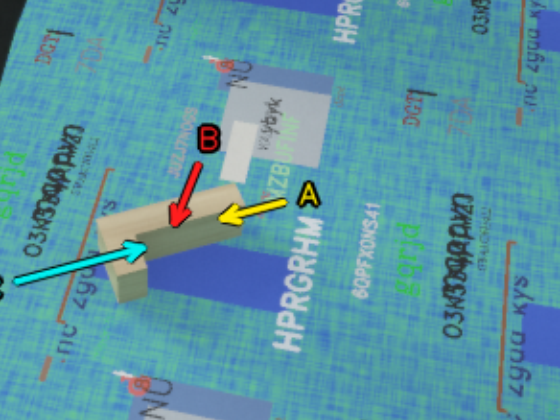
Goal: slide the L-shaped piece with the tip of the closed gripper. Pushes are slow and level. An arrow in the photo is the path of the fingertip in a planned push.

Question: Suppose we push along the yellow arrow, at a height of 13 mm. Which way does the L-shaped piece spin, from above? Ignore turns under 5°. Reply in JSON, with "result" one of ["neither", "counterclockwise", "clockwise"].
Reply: {"result": "neither"}

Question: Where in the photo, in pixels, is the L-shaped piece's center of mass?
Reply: (161, 236)

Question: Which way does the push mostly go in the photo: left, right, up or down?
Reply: left
